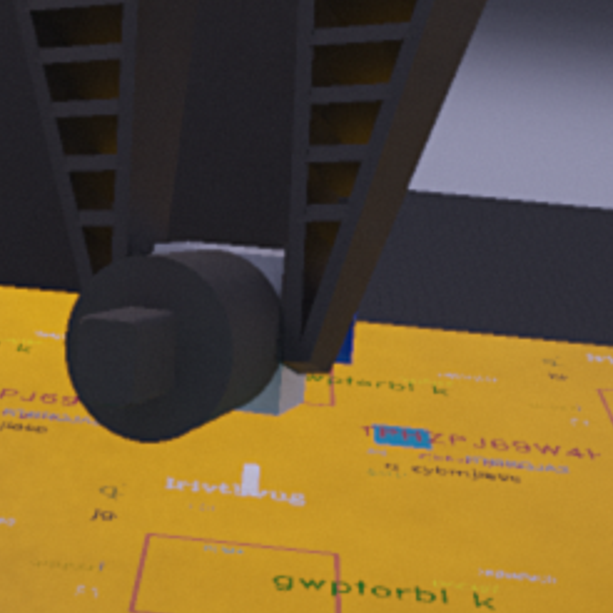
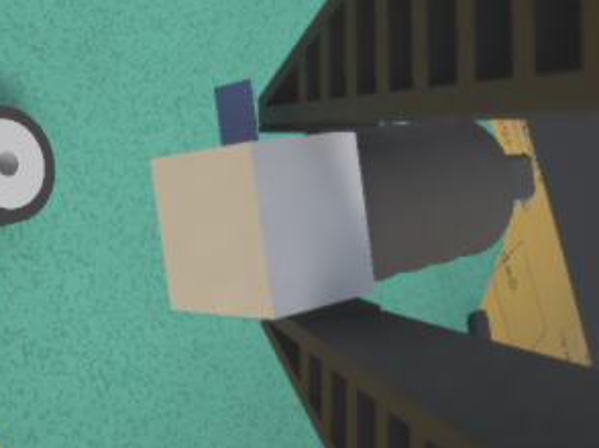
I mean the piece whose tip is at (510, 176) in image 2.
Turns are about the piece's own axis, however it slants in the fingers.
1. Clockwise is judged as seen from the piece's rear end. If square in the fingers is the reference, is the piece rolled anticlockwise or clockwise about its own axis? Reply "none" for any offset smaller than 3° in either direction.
anticlockwise
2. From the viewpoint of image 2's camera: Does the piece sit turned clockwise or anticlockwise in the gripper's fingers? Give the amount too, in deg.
5.9° anticlockwise
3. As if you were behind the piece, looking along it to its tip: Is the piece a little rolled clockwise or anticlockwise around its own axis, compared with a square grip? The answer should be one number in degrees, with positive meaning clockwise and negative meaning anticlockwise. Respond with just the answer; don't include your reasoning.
-5.9
